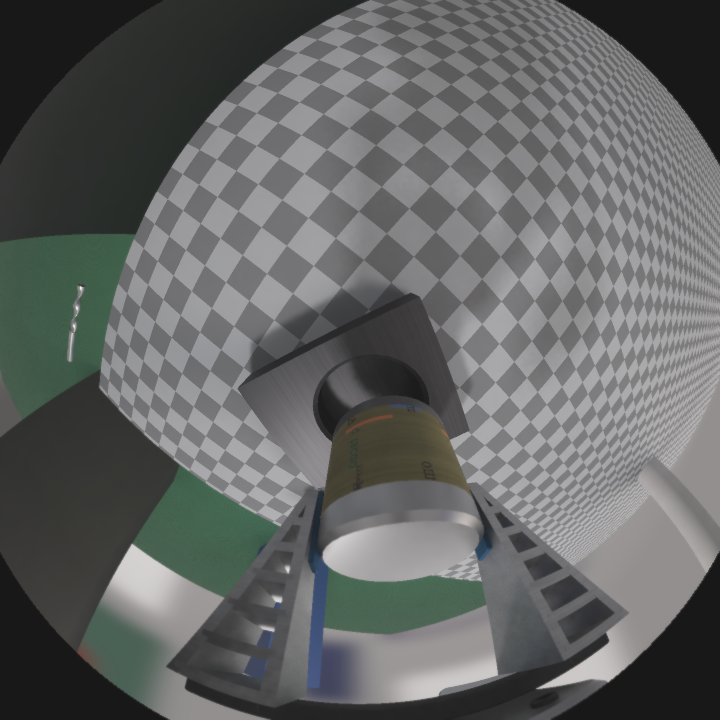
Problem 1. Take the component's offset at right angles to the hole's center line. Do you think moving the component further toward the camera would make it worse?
No
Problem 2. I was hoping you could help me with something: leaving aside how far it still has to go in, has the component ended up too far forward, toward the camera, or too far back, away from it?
back
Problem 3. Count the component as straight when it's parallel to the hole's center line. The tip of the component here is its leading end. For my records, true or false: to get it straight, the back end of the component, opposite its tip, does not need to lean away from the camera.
True
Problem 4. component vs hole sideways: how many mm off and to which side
6.2 mm, right
